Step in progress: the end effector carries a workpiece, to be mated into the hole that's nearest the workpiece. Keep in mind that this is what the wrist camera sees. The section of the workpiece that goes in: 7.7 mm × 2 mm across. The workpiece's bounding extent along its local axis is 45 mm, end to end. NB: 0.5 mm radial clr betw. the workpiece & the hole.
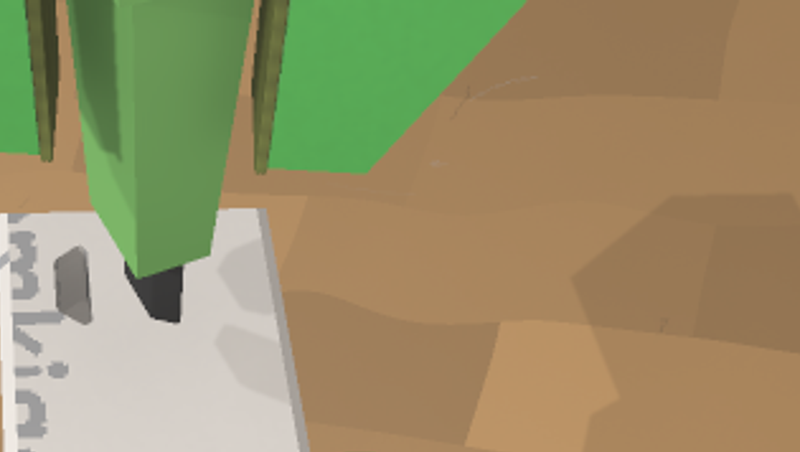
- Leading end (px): (148, 293)
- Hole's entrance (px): (72, 284)

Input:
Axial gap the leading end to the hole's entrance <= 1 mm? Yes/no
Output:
No
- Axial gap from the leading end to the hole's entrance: 3.8 mm
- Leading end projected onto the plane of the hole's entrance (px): (148, 326)
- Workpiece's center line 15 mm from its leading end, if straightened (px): (151, 137)

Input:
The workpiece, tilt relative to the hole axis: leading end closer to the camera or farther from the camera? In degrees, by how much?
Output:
0°

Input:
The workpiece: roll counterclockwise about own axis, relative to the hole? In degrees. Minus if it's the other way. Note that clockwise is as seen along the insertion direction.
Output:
20

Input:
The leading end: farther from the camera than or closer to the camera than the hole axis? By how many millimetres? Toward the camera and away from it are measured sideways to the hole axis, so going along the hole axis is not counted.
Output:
4.4 mm closer

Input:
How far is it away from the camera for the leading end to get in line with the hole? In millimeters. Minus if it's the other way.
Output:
4.4
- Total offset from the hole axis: 7.5 mm
